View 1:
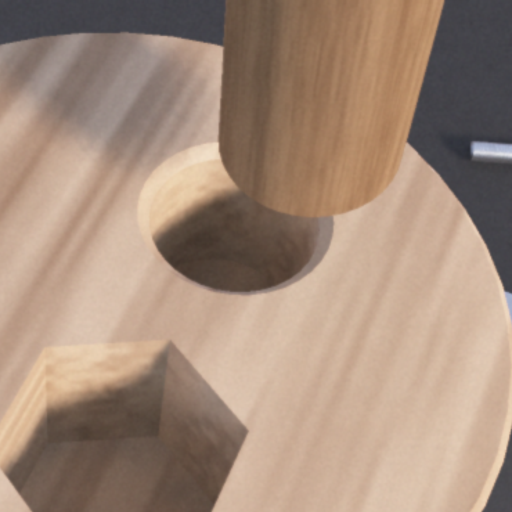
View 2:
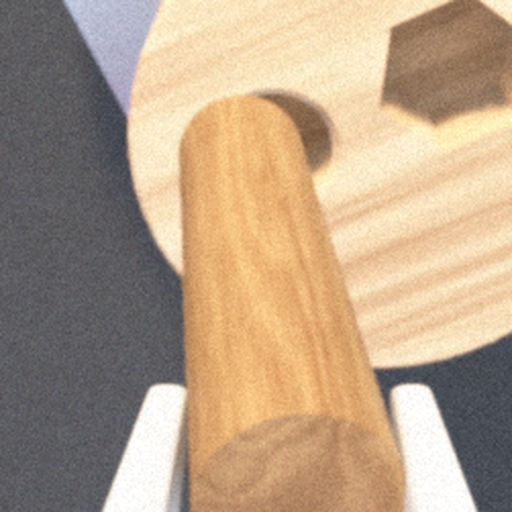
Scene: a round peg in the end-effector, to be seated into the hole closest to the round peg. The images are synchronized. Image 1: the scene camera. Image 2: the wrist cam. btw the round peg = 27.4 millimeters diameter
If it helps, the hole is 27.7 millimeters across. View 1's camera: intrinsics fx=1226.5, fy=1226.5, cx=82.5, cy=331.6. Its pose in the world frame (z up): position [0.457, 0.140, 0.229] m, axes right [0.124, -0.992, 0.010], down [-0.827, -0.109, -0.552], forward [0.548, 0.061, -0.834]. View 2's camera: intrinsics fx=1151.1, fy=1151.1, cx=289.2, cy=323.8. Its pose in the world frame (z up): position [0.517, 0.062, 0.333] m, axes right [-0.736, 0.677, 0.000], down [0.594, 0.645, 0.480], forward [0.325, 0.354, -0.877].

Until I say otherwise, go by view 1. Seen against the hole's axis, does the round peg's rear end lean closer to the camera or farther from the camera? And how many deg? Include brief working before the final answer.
Tip at [309, 142]
20 mm back along its center line: [324, 49]
If it were straight, that would be at [333, 42]
The difference has a component of 8.3 px closer to the camera
At about 5.11 px/mm, that's 8.3 / 5.11 = 1.6 mm
Its rear end leans asin(1.6 / 20) = 5° that way, so its tip points farther from the camera
Final answer: closer, 5 degrees
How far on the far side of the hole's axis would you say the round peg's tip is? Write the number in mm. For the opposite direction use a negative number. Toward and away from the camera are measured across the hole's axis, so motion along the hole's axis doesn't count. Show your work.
View 1: tip at [309, 142], hole at [235, 215]
View 2: tip at [240, 155], hole at [274, 153]
Let g be the gap along the axis, d the offset away from view 1's camera, and s the offset to the right in view 1
s ≈ 8.9 mm
In view 1 it looks 12.6 mm out along the axis: 0.64 g + 0.77 d - 0.03 s = 12.6
In view 2 it looks -7.5 mm across the axis (right is positive): -0.79 d - 0.62 s = -7.5
Solving: g = 17.1 mm, d = 2.5 mm
Final answer: +2.5
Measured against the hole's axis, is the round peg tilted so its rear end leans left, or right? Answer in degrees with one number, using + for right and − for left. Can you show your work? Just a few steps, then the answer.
Tip at [309, 142]
20 mm back along its center line: [324, 49]
If it were straight, that would be at [333, 42]
The difference has a component of 7.6 px left
At about 7.43 px/mm, that's 7.6 / 7.43 = 1.0 mm
Its rear end leans asin(1.0 / 20) = 3° that way, so its tip points right
Final answer: -3
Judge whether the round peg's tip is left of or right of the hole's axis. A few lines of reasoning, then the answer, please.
Tip at [309, 142], hole at [235, 215]
Gap along the axis ≈ 17.0 mm
Pushed straight in, it lands at [292, 213]
Its miss has a component of 55.6 px right
Scale that way ≈ 6.24 px/mm
Offset = 55.6 / 6.24 = 8.9 mm
Final answer: right
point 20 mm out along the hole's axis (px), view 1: [250, 129]
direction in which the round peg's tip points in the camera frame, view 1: [0.06, 0.49, 0.87]
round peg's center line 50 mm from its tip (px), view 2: [256, 249]
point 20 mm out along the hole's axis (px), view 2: [273, 184]
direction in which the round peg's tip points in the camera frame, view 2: [-0.10, -0.47, 0.88]
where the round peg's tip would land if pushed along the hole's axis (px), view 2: [243, 129]
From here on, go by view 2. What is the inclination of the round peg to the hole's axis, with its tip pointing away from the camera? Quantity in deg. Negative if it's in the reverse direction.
+1
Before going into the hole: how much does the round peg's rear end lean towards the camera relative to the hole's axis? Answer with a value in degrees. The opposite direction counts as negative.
+1
